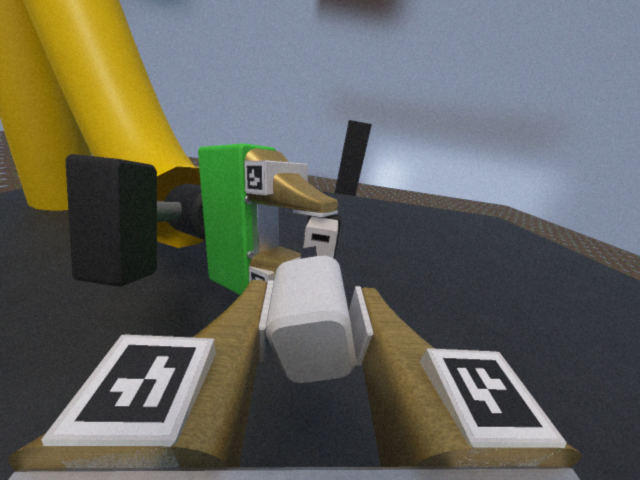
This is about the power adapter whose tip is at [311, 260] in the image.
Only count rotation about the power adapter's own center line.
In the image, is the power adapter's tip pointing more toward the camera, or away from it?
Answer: Away

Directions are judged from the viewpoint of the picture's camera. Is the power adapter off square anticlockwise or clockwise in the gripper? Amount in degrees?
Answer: 17.1° anticlockwise
